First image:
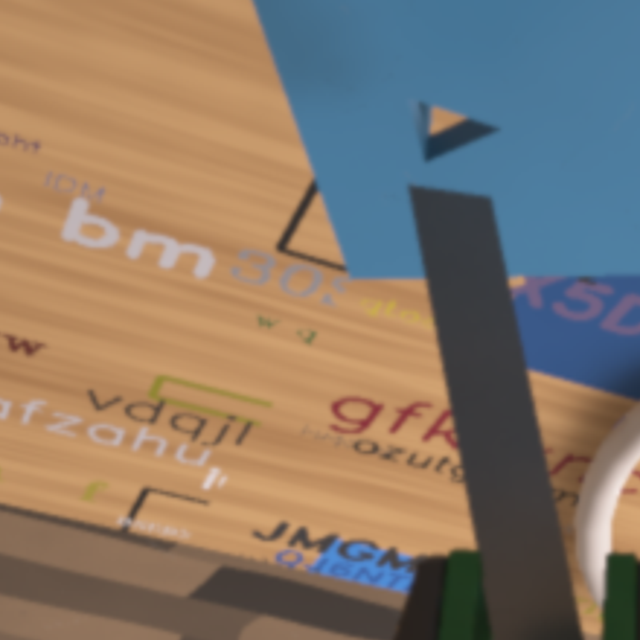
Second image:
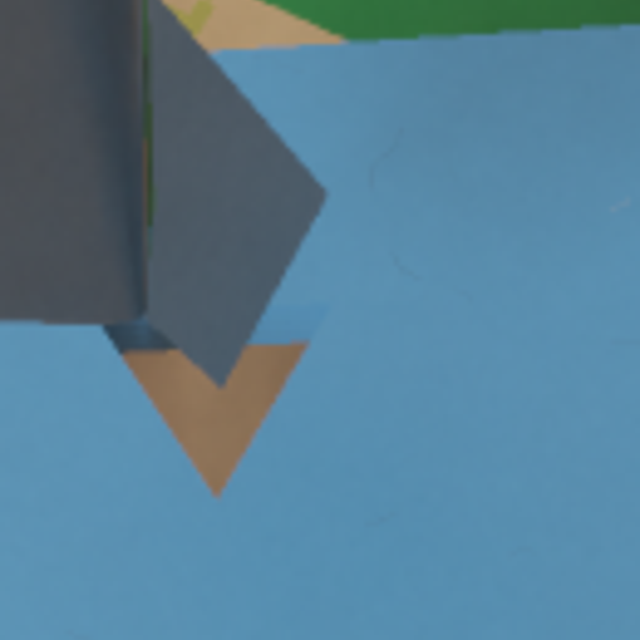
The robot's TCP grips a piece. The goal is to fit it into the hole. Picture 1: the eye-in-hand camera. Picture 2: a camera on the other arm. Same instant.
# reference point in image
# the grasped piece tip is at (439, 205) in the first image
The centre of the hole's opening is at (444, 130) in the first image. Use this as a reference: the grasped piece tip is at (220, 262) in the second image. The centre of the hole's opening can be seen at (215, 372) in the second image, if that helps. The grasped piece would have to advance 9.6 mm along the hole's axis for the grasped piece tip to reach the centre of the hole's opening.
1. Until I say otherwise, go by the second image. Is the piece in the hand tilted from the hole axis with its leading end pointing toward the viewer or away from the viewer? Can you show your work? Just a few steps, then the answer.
Leading end at (220, 262)
10 mm back along its center line: (151, 191)
If it were straight, that would be at (173, 127)
The difference has a component of 50.2 px toward the viewer
At about 26.7 px/mm, that's 50.2 / 26.7 = 1.9 mm
Its rear end leans asin(1.9 / 10) = 11° that way, so its leading end points away from the viewer
=> Away
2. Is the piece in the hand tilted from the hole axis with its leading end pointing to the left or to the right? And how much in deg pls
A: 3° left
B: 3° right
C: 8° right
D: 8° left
C
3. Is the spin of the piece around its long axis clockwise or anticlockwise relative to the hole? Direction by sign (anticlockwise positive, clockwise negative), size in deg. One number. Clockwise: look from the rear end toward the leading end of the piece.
-3
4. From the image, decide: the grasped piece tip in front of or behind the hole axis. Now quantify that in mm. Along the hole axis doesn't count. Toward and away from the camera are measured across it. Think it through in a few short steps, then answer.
The second image: leading end at (220, 262), hole at (215, 372)
The first image: leading end at (439, 205), hole at (444, 130)
Let g be the gap along the axis, d the offset away from the second image's camera, and s the offset to the right in the second image
s ≈ 1.5 mm
In the second image it looks 3.5 mm out along the axis: 0.46 g + 0.89 d - 0.01 s = 3.5
In the first image it looks 6.3 mm out along the axis: 0.77 g + 0.31 d - 0.55 s = 6.3
Solving: g = 9.7 mm, d = -1.1 mm
=> 1.1 mm in front
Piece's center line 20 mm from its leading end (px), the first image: (479, 409)
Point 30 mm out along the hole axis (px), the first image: (419, 420)
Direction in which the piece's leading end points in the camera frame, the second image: [0.10, 0.05, 0.99]
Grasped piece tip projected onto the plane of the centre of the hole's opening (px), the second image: (261, 381)
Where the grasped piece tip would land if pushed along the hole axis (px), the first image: (447, 117)
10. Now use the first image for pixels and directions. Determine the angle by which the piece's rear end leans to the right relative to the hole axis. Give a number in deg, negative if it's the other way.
13
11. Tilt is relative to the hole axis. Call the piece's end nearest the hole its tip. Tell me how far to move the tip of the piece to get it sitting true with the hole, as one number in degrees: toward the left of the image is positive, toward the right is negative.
-13°
